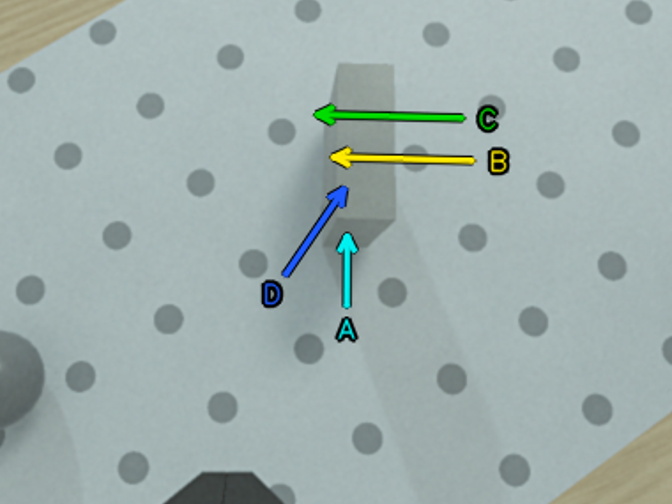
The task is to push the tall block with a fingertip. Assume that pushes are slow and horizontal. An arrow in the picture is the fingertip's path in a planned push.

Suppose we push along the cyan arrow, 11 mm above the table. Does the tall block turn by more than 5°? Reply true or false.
false
